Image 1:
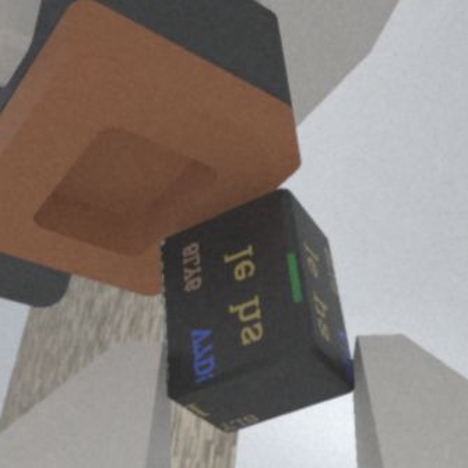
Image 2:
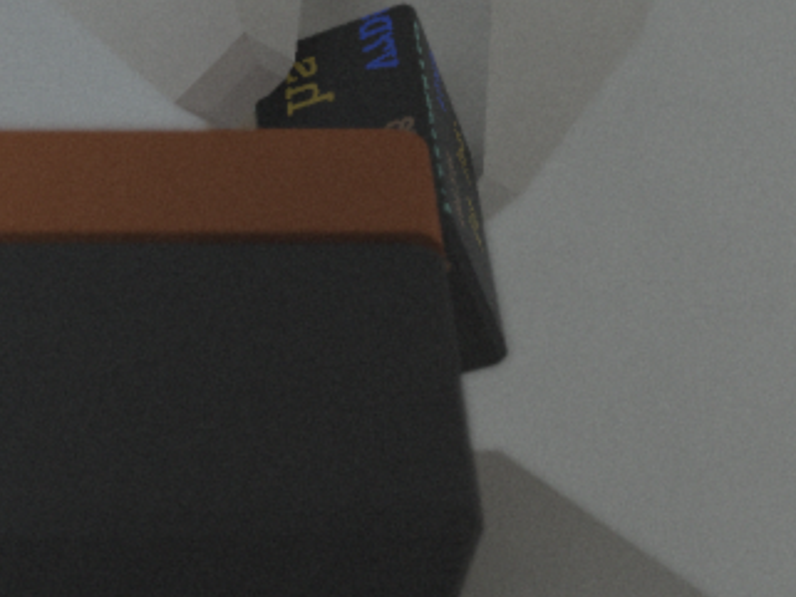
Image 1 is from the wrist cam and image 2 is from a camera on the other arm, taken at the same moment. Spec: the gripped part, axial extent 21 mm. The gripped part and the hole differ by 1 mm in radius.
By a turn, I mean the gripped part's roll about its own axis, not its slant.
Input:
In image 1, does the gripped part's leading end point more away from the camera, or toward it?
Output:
Away

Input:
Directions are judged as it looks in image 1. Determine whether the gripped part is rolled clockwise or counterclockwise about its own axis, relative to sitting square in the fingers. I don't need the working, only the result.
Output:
Counterclockwise

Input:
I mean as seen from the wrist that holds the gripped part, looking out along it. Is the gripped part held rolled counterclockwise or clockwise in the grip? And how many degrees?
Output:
Counterclockwise, 27 degrees

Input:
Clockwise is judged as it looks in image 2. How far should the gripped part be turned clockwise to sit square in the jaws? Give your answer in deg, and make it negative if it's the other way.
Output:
-27

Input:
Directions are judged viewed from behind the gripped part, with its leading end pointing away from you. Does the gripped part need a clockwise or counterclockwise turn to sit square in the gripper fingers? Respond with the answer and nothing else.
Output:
Clockwise
